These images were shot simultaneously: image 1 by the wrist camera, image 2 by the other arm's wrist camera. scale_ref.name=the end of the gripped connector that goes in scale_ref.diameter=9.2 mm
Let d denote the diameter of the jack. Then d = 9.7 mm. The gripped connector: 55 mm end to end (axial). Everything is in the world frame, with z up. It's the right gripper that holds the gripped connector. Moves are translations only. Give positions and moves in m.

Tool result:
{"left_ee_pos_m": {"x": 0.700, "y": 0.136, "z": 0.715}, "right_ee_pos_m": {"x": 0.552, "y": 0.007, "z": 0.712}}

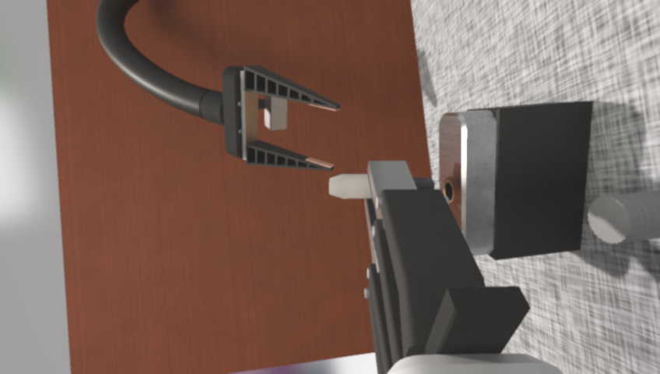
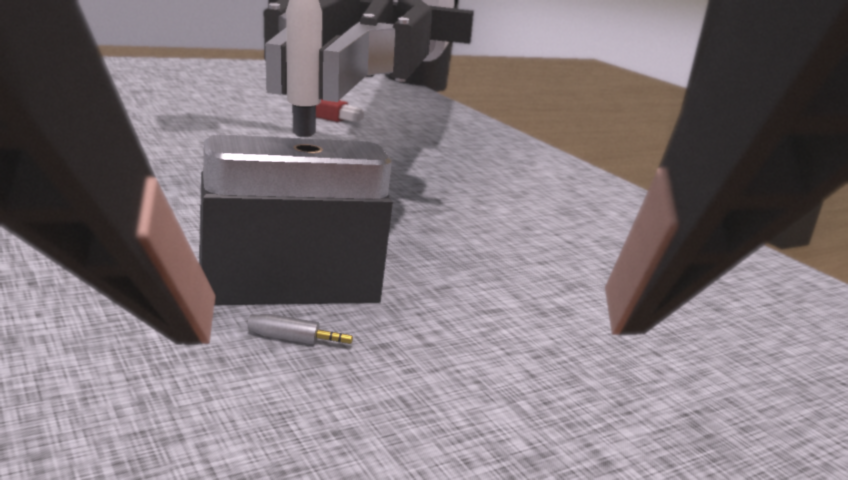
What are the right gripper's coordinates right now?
{"x": 0.552, "y": 0.007, "z": 0.712}
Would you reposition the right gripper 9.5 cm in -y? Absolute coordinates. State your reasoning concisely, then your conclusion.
Now at {"x": 0.552, "y": 0.007, "z": 0.712}
Move by {"x": 0.000, "y": -0.095, "z": 0.000}
x: 0.552 + 0.000 = 0.552
y: 0.007 - 0.095 = -0.088
z: 0.712 + 0.000 = 0.712
Answer: {"x": 0.552, "y": -0.088, "z": 0.712}
